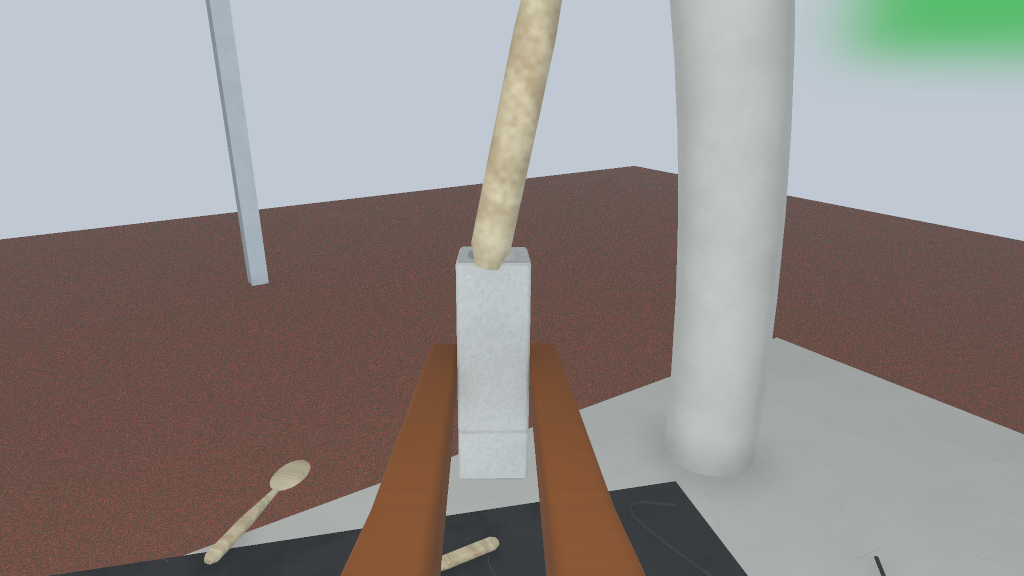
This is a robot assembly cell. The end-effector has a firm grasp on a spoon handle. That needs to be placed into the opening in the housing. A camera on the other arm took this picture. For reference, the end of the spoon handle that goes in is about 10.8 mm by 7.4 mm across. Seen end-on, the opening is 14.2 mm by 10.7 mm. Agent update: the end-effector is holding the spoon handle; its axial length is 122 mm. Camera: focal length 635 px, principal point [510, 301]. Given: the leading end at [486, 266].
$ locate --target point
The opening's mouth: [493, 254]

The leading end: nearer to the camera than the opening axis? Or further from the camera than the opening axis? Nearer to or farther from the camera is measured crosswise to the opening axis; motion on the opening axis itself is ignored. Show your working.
Leading end at [486, 266], opening at [493, 254]
Gap along the axis ≈ 0.6 mm
Pushed straight in, it lands at [486, 269]
Its miss has a component of 14.9 px nearer to the camera
Scale that way ≈ 1.02 px/mm
Offset = 14.9 / 1.02 = 14.6 mm
So: nearer
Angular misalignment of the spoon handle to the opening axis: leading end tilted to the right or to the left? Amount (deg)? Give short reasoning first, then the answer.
Leading end at [486, 266]
30 mm back along its center line: [520, 102]
If it were straight, that would be at [486, 98]
The difference has a component of 34.2 px to the right
At about 5.68 px/mm, that's 34.2 / 5.68 = 6.0 mm
Its tail end leans asin(6.0 / 30) = 12° that way, so its leading end points to the left
So: left, 12°
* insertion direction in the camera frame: [-0.01, 0.96, 0.26]
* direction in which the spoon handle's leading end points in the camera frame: [-0.21, 0.95, 0.24]
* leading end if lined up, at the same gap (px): [493, 251]
